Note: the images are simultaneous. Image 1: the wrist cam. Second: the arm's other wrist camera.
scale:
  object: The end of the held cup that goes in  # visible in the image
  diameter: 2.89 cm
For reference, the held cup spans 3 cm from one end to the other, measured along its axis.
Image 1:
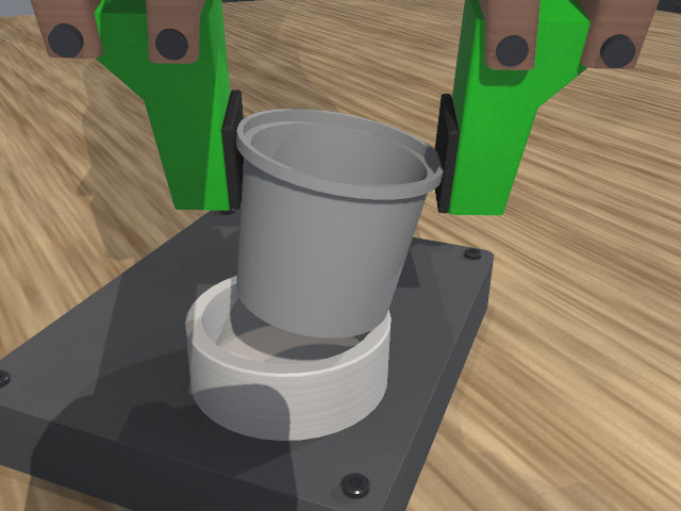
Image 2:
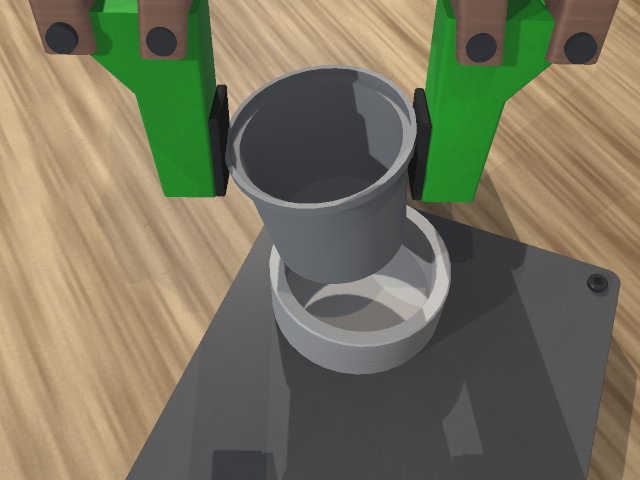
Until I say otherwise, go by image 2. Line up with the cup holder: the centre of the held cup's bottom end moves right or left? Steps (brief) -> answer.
Leading end at [339, 227], cup holder at [360, 262]
Gap along the axis ≈ 7.4 mm
Pushed straight in, it lands at [338, 245]
Its miss has a component of 23.8 px left
Scale that way ≈ 4.46 px/mm
Offset = 23.8 / 4.46 = 5.3 mm
=> right
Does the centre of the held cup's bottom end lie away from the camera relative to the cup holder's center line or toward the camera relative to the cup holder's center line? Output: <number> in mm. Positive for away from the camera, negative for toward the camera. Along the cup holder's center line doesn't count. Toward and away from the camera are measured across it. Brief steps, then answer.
Image 2: leading end at [339, 227], cup holder at [360, 262]
Image 1: leading end at [313, 293], cup holder at [289, 313]
Let g be the gap along the axis, d the offset away from image 2's camera, and s the offset to the right in image 2
s ≈ -5.3 mm
In image 2 it looks 7.2 mm out along the axis: 0.54 g + 0.84 d + 0.03 s = 7.2
In image 1 it looks 3.8 mm out along the axis: 0.85 g - 0.51 d + 0.08 s = 3.8
Solving: g = 7.4 mm, d = 4.0 mm
=> 4.0
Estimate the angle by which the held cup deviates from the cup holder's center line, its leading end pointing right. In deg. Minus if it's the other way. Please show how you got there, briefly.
Leading end at [339, 227]
20 mm back along its center line: [326, 166]
If it were straight, that would be at [343, 167]
The difference has a component of 16.9 px left
At about 5.17 px/mm, that's 16.9 / 5.17 = 3.3 mm
Its upper end leans asin(3.3 / 20) = 9° that way, so its leading end points right
=> 9
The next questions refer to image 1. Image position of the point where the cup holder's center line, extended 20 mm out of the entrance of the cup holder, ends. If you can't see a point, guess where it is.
[287, 221]
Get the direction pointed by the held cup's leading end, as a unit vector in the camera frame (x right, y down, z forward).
[-0.18, 0.87, 0.46]
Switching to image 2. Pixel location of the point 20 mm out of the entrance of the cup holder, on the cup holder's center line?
[366, 209]
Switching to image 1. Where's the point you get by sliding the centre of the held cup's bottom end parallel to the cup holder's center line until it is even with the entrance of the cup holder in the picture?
[313, 326]
